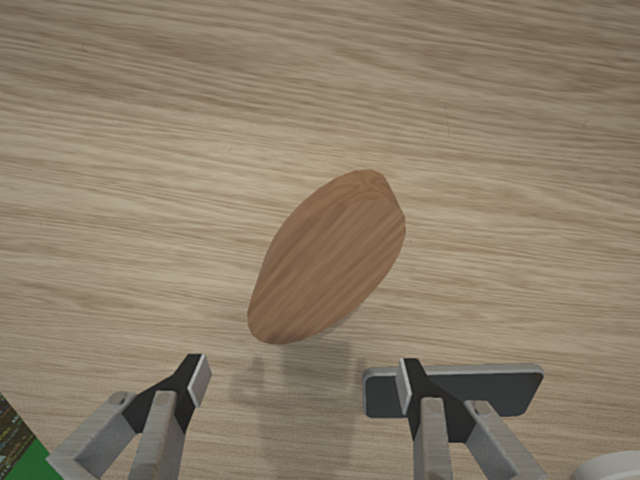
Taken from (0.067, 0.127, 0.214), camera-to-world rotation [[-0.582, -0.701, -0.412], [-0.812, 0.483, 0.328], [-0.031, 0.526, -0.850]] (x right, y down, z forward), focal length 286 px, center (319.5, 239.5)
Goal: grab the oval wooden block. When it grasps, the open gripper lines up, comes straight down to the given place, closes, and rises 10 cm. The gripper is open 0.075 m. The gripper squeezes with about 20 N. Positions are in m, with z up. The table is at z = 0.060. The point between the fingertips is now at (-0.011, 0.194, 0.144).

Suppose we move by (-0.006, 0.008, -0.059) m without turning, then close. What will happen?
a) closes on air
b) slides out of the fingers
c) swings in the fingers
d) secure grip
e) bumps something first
d
